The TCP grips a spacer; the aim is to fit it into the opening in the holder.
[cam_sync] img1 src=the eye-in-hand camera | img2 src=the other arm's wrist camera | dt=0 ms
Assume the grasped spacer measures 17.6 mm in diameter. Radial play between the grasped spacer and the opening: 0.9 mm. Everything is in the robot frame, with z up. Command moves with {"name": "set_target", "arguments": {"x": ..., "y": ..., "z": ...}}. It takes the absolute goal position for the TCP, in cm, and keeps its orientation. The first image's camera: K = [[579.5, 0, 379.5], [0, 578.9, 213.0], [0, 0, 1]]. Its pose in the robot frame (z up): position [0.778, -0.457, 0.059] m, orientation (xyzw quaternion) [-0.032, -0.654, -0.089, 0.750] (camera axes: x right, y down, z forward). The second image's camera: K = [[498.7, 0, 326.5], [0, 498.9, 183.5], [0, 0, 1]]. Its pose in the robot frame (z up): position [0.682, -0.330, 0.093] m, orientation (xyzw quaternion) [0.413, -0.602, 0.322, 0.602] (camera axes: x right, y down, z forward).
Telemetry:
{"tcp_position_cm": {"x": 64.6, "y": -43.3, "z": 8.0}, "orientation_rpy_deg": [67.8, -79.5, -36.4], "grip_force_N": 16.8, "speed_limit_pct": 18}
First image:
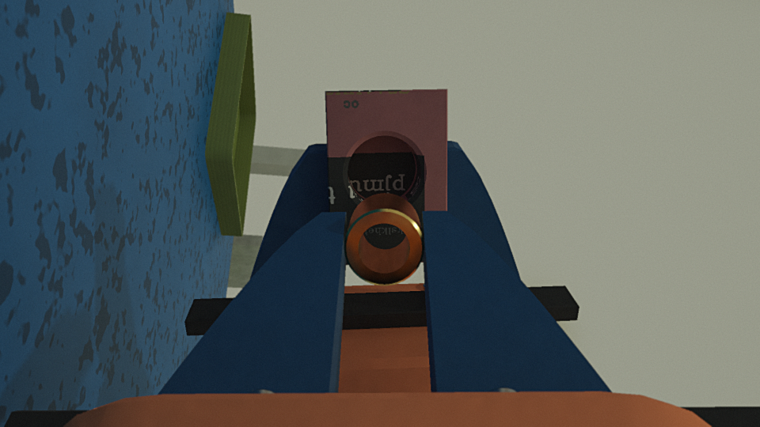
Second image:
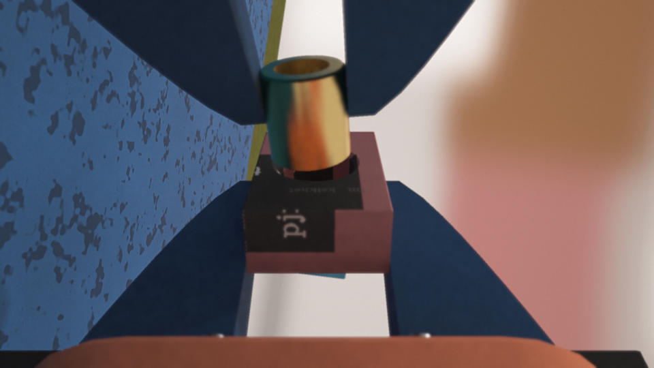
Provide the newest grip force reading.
16.8 N
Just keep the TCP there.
{"name": "set_target", "arguments": {"x": 64.6, "y": -43.3, "z": 8.0}}
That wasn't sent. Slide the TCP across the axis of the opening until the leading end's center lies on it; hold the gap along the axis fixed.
{"name": "set_target", "arguments": {"x": 64.6, "y": -44.6, "z": 7.9}}
